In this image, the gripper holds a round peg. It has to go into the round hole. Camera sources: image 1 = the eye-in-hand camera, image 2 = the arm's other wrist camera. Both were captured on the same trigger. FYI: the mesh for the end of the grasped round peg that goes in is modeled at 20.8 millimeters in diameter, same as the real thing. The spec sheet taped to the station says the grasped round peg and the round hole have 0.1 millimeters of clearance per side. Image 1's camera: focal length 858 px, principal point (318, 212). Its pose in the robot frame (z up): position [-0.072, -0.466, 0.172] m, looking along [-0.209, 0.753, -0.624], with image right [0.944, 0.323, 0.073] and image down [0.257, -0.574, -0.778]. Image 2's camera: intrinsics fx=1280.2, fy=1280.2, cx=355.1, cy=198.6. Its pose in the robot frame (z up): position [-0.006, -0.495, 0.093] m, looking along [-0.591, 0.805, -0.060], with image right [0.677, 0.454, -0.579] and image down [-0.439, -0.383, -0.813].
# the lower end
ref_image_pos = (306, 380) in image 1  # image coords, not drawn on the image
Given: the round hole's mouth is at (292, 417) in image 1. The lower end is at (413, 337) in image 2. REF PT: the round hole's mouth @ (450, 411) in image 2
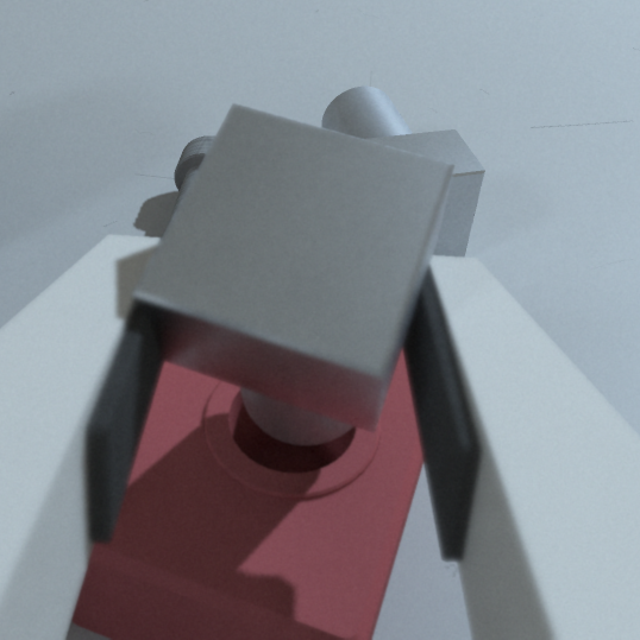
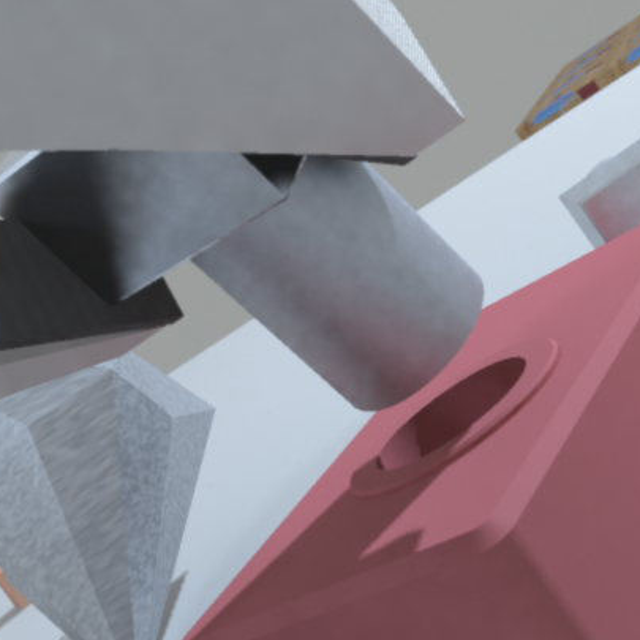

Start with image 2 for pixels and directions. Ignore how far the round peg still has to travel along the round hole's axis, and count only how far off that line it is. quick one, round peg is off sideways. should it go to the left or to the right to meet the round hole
to the left
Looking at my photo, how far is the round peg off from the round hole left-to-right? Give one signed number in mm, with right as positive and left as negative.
+1.5 mm
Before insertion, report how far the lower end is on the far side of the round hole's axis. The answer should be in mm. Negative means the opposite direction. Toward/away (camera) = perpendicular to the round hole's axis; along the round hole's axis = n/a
-0.5
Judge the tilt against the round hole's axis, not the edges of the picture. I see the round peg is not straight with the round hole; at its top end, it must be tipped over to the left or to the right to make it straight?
It must be tipped to the right.
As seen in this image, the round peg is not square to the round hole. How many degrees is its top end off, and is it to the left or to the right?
10 degrees, to the left
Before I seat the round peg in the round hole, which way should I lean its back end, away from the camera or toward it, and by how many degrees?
Away from the camera, by 17 degrees.
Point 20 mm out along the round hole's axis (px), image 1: (300, 334)
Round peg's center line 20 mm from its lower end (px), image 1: (304, 326)
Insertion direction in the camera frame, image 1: [-0.07, 0.78, 0.62]
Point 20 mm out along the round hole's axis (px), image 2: (349, 271)
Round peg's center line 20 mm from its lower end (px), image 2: (293, 224)
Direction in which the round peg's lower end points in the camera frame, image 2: [0.67, 0.66, 0.34]
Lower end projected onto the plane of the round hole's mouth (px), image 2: (461, 405)
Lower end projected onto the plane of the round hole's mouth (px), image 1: (302, 418)
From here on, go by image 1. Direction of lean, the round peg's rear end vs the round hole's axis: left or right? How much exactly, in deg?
3° left
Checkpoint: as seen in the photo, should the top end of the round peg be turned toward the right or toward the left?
right
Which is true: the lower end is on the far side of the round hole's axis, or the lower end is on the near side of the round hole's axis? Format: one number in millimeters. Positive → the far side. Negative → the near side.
+0.1
